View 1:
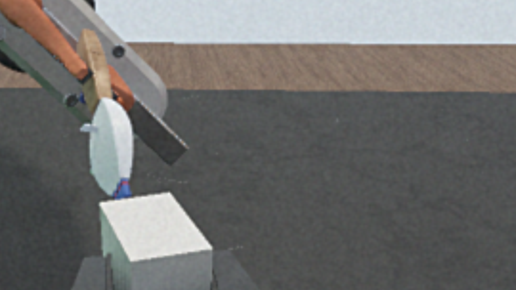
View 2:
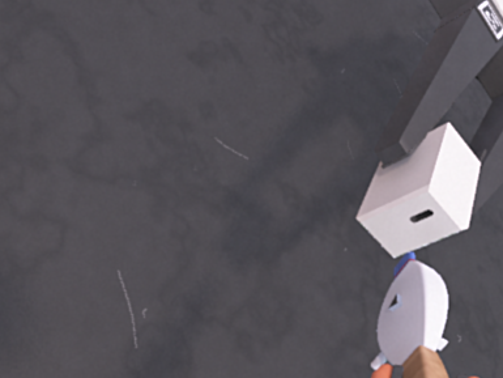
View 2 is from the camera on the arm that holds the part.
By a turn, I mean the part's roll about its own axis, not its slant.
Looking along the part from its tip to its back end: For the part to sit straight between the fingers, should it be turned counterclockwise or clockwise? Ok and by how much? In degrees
29° clockwise
